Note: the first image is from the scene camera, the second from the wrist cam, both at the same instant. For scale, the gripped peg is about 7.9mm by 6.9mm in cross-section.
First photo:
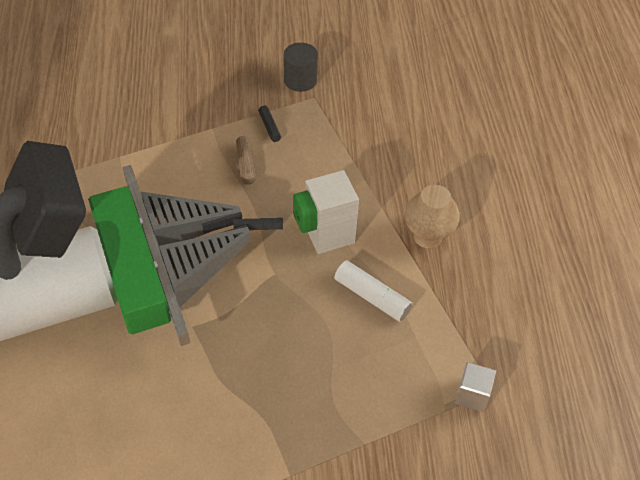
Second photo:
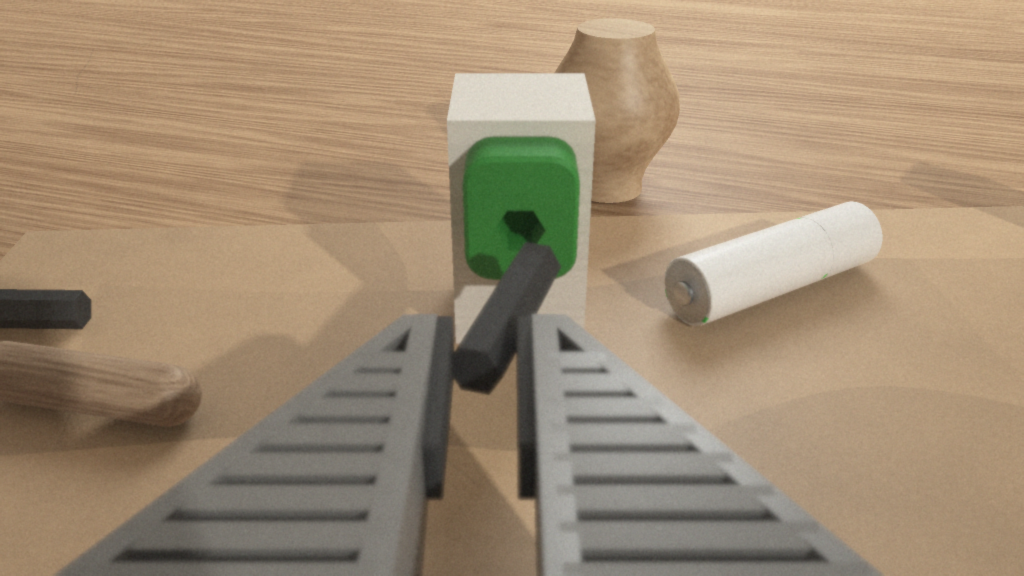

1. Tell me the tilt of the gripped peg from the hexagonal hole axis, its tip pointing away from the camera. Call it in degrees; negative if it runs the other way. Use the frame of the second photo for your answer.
1
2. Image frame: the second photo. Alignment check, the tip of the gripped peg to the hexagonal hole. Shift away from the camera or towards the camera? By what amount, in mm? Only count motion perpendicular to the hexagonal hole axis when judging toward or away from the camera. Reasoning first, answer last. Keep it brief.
The second photo: tip at (537,262), hexagonal hole at (520,230)
The first photo: tip at (282,223), hexagonal hole at (297,215)
Let g be the gap along the axis, d the offset away from the second photo's camera, and s the offset to the right in the second photo
s ≈ 2.6 mm
In the second photo it looks 5.1 mm out along the axis: 0.46 g + 0.89 d - 0.02 s = 5.1
In the first photo it looks 10.1 mm out along the axis: 0.98 g + 0.17 d - 0.13 s = 10.1
Solving: g = 10.6 mm, d = 0.3 mm
Answer: 0.3 mm towards
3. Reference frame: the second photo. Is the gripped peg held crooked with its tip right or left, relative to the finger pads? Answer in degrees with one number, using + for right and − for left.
17
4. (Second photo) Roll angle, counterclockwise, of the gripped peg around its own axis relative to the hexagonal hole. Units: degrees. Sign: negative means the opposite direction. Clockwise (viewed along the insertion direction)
0
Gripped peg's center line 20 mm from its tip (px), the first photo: (250,224)
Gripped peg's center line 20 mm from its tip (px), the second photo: (498,329)
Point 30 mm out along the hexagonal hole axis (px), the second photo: (521,330)
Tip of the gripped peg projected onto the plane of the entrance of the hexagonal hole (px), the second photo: (535,231)
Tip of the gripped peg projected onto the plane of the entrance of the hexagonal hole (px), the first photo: (299,218)
